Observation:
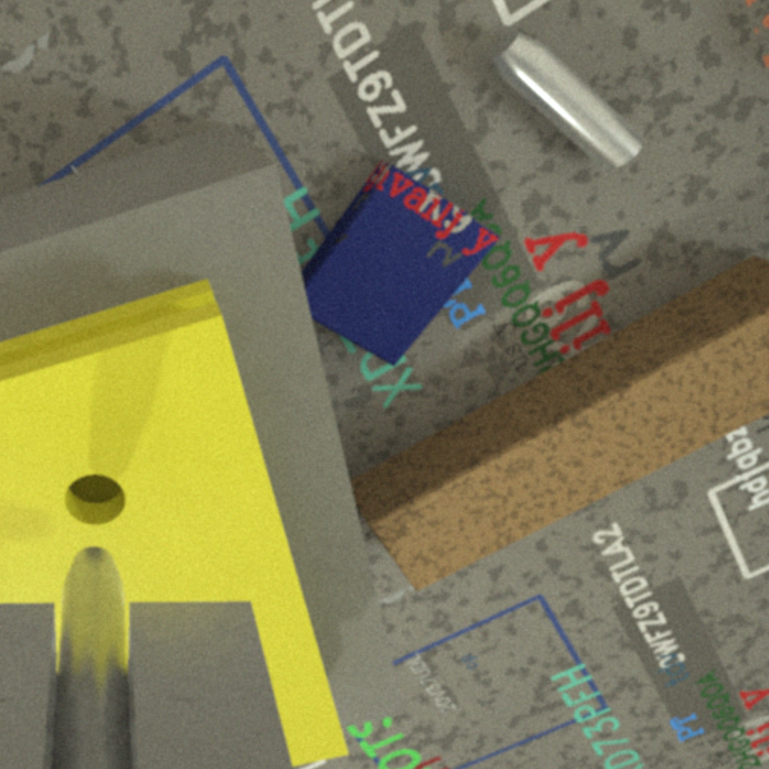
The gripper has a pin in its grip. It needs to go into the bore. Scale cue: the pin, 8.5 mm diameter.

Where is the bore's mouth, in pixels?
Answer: (95, 500)
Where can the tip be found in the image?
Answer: (93, 562)
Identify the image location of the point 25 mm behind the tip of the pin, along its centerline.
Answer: (92, 726)
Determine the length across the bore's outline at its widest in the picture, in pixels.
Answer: 61 px
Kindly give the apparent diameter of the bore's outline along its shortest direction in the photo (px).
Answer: 50 px
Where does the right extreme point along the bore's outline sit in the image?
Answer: (125, 500)
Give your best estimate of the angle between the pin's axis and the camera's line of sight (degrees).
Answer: 44°
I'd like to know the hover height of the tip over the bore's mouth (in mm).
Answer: 6.3 mm
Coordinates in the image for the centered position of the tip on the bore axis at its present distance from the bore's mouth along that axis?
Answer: (94, 527)
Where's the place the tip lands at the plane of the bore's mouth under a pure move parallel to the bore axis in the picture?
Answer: (94, 532)
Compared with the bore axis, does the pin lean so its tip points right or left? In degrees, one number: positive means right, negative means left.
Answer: -1
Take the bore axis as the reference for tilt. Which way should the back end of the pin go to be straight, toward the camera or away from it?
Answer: Toward the camera, by 2°.
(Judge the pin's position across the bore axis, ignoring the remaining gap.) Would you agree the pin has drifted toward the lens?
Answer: No
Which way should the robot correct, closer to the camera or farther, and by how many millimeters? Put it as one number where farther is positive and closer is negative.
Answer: -6.1 mm
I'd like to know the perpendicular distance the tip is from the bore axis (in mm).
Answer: 6.1 mm
